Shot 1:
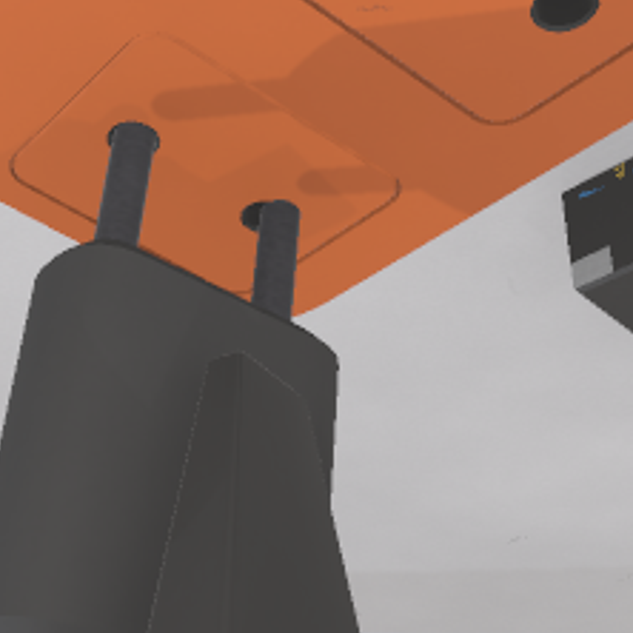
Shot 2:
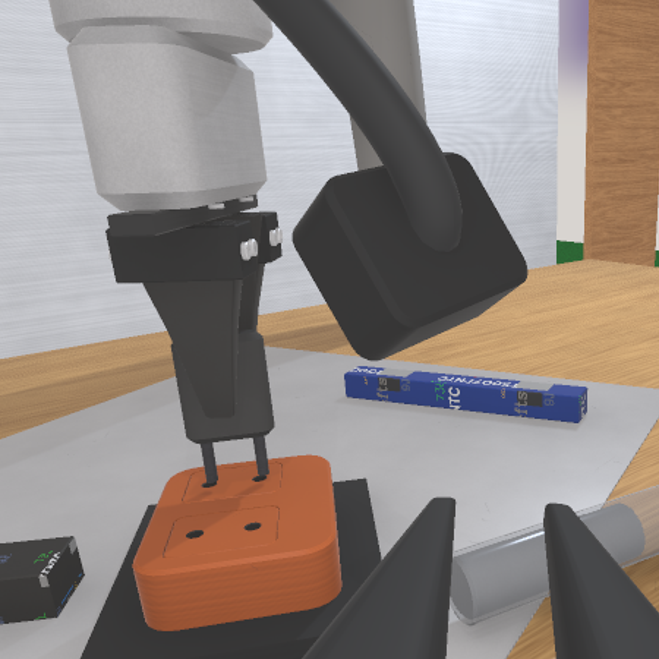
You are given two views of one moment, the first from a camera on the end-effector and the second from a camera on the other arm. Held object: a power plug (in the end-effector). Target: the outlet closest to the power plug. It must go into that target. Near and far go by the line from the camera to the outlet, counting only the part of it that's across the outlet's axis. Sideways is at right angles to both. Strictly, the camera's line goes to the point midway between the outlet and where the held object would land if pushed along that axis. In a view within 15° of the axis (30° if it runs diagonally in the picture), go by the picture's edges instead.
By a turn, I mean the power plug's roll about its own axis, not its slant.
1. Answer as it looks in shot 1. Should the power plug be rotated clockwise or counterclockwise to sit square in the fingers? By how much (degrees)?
Clockwise, 15°

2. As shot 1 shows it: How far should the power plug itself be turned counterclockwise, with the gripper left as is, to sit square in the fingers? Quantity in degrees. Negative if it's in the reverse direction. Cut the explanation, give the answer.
-15

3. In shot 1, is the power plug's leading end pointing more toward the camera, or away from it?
Away
